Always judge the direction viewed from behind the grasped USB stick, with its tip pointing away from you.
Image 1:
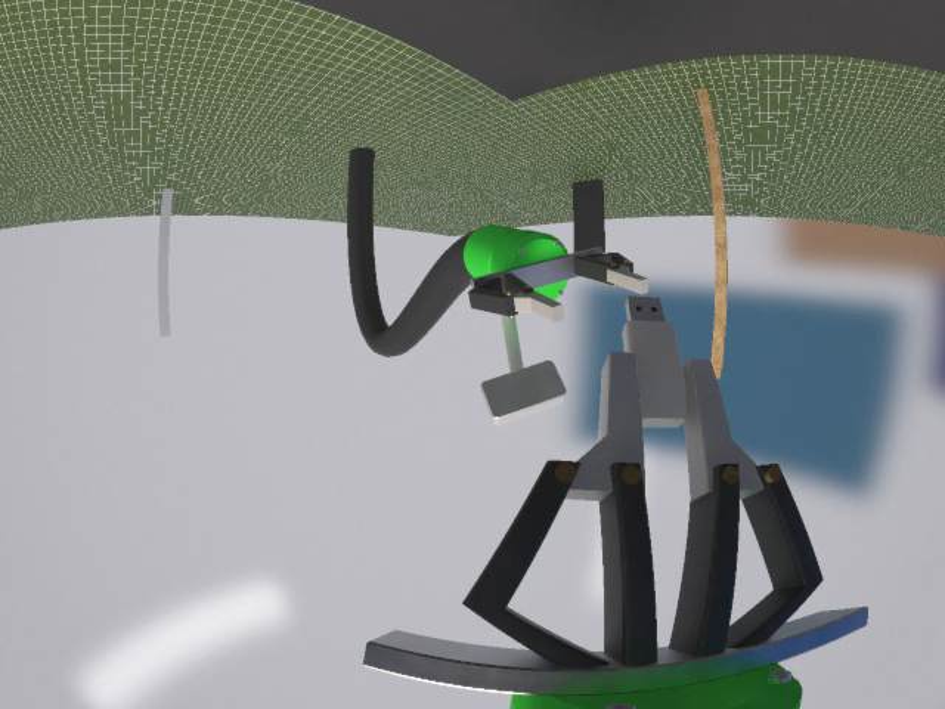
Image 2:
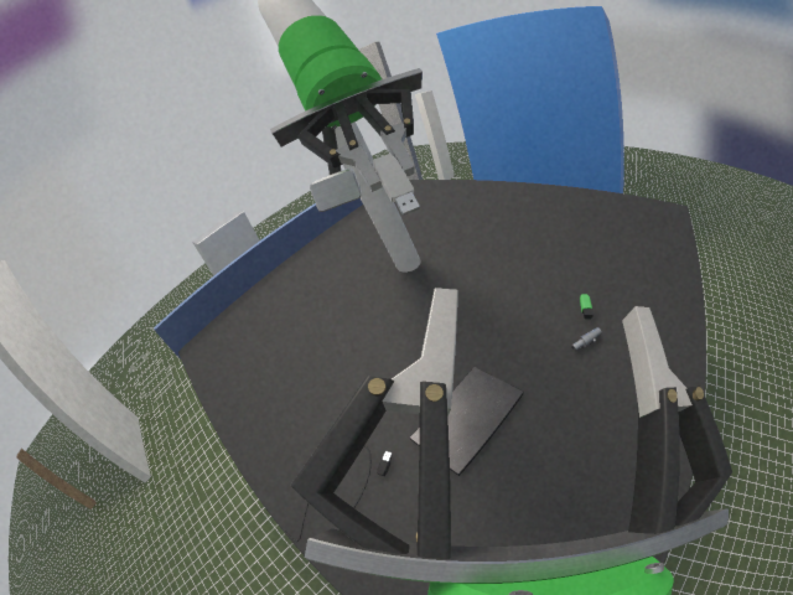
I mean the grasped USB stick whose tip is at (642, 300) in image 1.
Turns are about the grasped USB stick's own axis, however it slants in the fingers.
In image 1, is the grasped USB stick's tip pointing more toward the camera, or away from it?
away
